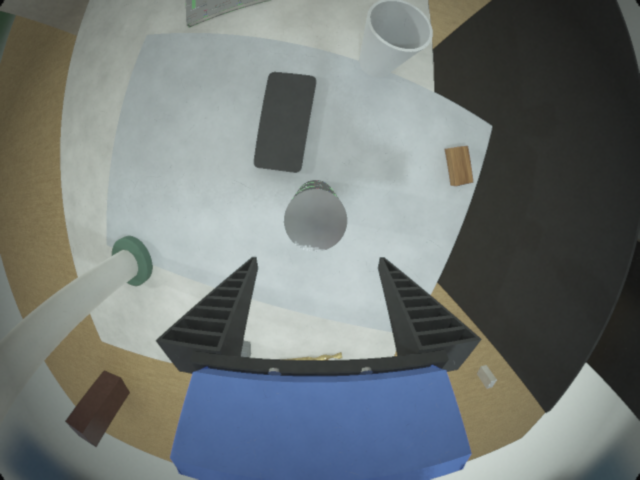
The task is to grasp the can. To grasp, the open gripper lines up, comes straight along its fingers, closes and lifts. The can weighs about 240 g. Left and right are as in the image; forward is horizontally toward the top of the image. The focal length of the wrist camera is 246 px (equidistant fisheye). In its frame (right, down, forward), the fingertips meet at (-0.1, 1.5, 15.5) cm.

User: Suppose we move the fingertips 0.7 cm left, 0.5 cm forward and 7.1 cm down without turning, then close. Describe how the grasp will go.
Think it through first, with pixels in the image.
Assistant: Open fingertips: (266, 227) and (352, 227)
Their height above the table: 11.7 cm
Way in: clear.
The fingers overlap it by 1.9 cm from their tips.
Width at the pads: 5.0 cm
Once gripped, the pads press on it about 15° from head-on.
Weight: about 240 g
Center of mass: (315, 207)
The pads can hold that.
Answer: It's held firmly, and lifts cleanly.
